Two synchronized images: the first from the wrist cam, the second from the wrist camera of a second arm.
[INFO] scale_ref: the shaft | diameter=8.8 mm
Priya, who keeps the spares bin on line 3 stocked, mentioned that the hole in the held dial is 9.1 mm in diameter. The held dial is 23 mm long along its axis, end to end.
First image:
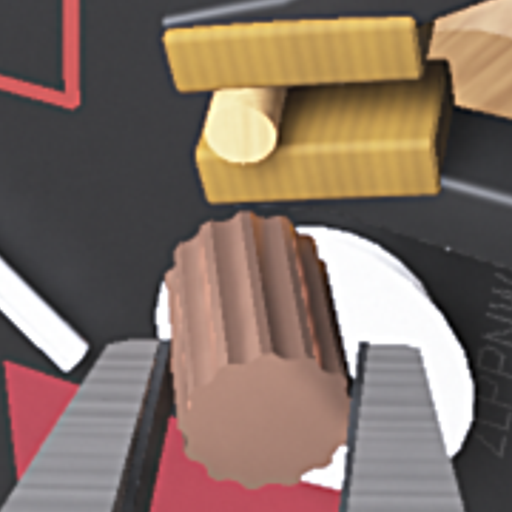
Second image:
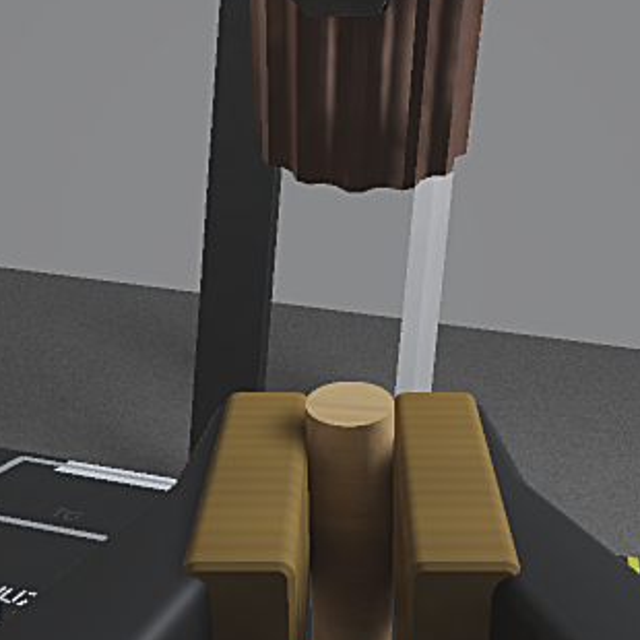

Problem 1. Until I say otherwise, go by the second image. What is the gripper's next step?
Swing the held dial's rear end 2 degrees left and 14 degrees to the far side, pivoting on its leading end. Shift the held dial 1.1 mm left and 5.2 mm to the far side. Then slide it straight on.
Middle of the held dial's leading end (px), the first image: (247, 279)
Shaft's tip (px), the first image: (240, 134)
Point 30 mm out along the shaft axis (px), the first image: (200, 302)
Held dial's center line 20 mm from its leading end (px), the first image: (266, 404)
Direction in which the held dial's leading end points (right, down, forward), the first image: [-0.25, -0.66, 0.71]
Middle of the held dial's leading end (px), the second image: (360, 137)
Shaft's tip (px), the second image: (349, 402)
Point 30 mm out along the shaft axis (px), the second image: (347, 101)
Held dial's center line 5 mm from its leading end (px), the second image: (363, 82)
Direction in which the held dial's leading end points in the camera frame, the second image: [-0.03, 0.81, 0.58]
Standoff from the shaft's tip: 28.1 mm
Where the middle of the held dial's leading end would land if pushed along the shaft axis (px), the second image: (361, 430)
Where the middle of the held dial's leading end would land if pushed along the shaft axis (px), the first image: (279, 123)

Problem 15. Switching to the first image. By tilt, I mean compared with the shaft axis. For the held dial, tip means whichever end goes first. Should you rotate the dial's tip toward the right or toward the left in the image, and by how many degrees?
Toward the right, 12°

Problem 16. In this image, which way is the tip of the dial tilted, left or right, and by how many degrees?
Left, 12 degrees

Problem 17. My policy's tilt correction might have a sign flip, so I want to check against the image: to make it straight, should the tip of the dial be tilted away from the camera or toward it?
The tip should be tilted toward the camera.

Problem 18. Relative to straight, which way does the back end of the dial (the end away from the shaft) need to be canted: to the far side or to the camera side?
Far side
